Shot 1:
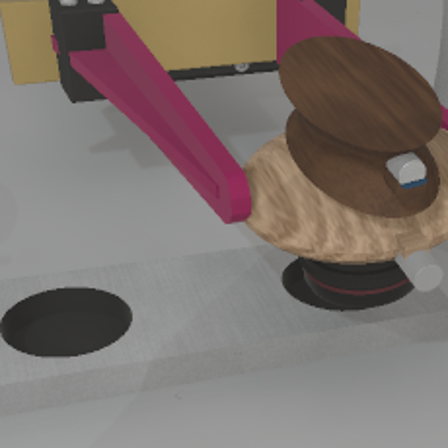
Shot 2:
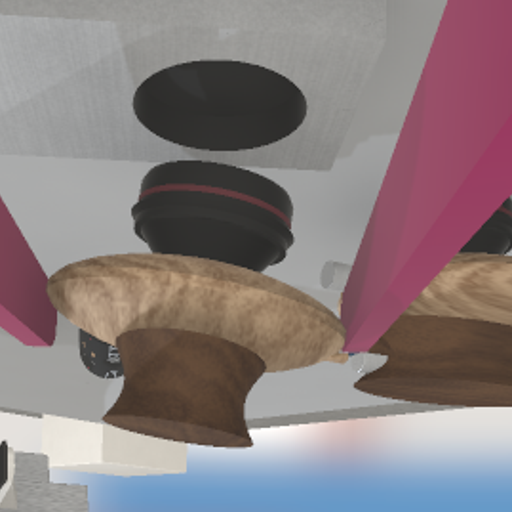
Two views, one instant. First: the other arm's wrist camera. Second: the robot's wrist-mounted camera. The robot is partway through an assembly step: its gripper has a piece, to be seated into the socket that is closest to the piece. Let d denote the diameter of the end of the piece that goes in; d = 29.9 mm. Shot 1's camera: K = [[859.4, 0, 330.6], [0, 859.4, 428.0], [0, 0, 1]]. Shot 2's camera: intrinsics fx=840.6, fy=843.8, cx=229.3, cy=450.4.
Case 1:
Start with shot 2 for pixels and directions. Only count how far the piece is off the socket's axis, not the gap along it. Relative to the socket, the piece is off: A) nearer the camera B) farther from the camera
B
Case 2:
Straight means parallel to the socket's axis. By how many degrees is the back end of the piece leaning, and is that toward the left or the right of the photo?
8°, toward the left.
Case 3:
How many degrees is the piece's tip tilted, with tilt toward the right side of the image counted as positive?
8°
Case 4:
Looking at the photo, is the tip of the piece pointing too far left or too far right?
It's pointing too far right.
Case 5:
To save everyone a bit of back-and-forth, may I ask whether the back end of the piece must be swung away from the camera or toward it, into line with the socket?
Toward
